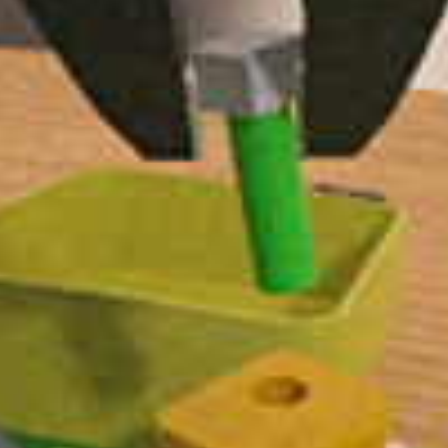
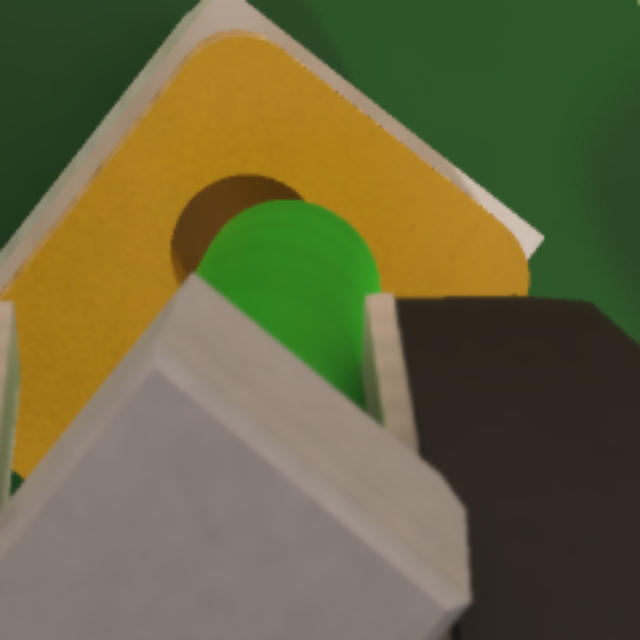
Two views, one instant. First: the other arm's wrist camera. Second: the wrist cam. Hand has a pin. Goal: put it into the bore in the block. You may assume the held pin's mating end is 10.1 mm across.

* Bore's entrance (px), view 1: (279, 390)
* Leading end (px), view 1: (287, 281)
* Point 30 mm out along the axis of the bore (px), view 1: (276, 227)
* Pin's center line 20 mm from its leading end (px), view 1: (266, 168)
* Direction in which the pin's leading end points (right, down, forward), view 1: [0.15, 0.80, 0.58]
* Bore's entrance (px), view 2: (247, 251)
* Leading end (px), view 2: (289, 289)
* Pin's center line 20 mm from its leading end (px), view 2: (253, 407)
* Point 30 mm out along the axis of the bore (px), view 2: (270, 358)
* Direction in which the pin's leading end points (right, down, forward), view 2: [0.14, -0.02, 0.99]
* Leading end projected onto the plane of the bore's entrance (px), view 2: (271, 230)
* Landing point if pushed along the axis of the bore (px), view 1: (288, 387)
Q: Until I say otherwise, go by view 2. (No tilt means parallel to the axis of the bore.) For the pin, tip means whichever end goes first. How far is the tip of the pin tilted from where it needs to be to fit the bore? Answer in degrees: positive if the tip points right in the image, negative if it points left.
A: +8°
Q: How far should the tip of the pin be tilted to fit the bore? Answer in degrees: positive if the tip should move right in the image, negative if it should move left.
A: -8°
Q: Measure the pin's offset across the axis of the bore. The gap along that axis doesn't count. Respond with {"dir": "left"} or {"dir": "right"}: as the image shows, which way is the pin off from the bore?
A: {"dir": "right"}
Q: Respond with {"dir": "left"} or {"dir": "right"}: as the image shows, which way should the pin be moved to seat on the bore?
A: {"dir": "left"}
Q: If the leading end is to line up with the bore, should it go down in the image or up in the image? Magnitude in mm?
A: 1 mm down
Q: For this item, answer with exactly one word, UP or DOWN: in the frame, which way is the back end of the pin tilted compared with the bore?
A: DOWN
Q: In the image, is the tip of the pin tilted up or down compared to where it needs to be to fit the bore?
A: up
